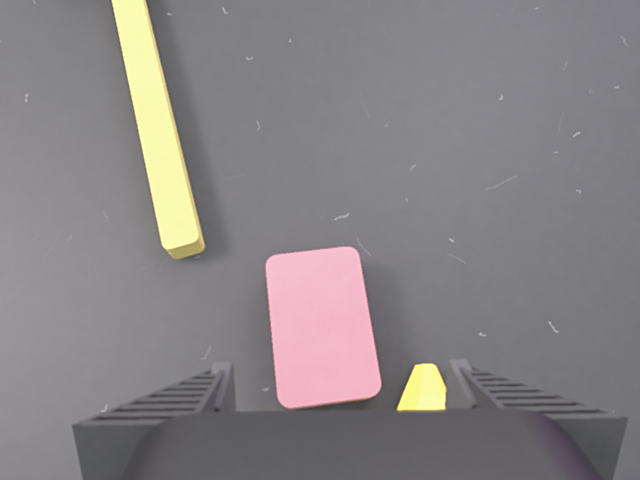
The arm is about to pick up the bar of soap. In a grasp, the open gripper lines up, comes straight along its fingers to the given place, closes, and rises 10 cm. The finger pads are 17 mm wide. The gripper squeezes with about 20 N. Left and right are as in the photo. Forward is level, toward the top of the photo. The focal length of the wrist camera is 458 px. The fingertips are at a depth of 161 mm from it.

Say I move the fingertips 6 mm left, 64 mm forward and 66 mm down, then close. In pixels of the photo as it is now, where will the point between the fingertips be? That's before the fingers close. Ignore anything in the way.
(320, 270)

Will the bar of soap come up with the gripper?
No.
